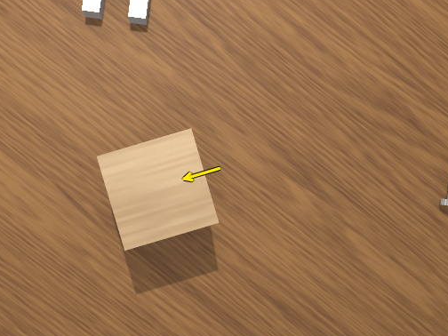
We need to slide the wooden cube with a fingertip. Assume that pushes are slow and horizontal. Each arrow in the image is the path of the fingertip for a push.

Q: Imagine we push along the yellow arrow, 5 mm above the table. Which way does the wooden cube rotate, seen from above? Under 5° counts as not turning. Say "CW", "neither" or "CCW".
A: neither
